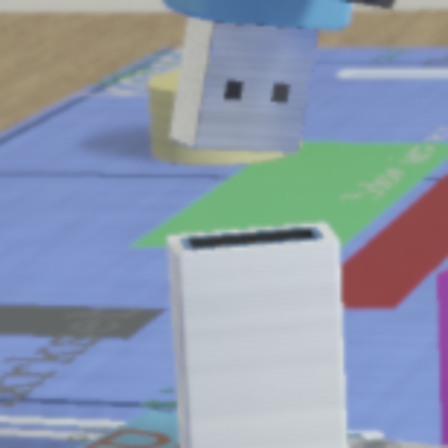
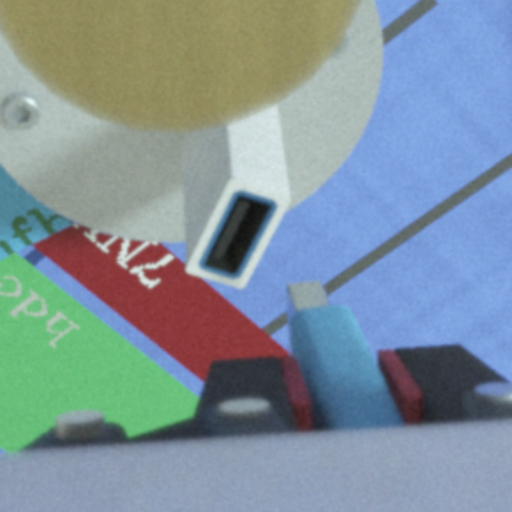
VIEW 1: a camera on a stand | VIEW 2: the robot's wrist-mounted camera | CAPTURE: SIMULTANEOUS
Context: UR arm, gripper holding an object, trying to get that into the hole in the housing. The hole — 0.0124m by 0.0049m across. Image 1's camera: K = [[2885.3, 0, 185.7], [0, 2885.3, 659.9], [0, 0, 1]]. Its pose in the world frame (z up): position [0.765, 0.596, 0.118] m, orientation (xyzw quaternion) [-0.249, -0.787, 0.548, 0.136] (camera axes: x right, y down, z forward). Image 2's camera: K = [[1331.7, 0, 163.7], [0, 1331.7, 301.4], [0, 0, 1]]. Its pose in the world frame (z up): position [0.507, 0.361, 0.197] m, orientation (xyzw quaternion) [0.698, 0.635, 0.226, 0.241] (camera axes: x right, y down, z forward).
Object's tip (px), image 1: (234, 146)
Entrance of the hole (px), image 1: (251, 238)
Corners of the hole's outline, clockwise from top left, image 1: (186, 238), (309, 228), (317, 238), (192, 249)
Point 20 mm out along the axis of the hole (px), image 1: (241, 34)
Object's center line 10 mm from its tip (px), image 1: (251, 40)
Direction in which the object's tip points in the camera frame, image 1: [-0.15, 0.93, 0.34]
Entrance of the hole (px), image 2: (237, 235)
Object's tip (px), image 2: (304, 322)
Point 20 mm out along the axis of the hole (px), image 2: (245, 332)
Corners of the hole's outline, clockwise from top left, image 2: (238, 193), (273, 204), (236, 275), (202, 265)
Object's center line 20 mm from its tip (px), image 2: (335, 403)
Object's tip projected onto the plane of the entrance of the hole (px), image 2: (297, 270)
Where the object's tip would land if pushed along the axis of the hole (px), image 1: (240, 263)
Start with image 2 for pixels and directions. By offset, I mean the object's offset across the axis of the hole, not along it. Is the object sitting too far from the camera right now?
Yes
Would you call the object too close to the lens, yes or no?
No
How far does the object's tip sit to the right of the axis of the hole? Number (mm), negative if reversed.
7.4
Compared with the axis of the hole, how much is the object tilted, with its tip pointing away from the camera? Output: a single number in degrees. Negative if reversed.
10.7
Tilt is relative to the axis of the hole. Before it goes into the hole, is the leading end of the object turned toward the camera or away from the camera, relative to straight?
away
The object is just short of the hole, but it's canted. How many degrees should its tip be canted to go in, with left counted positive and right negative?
-6.0°
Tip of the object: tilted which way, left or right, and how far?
6.0° to the left
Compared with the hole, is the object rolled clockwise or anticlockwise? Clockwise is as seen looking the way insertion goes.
Anticlockwise
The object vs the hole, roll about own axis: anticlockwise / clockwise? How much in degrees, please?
Anticlockwise, 25.6 degrees
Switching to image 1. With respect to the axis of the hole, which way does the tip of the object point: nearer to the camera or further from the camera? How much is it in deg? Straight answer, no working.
Nearer, 1.4 degrees
